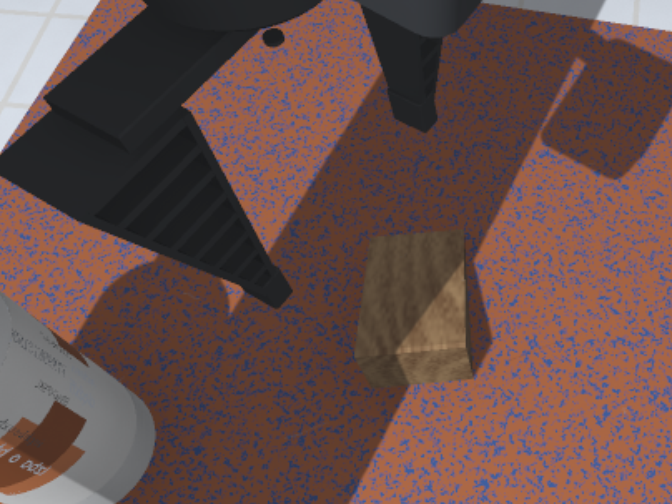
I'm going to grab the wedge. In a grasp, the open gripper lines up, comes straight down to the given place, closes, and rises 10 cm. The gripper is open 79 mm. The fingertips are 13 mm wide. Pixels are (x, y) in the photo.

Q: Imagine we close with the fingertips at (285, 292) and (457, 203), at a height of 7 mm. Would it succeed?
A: No.
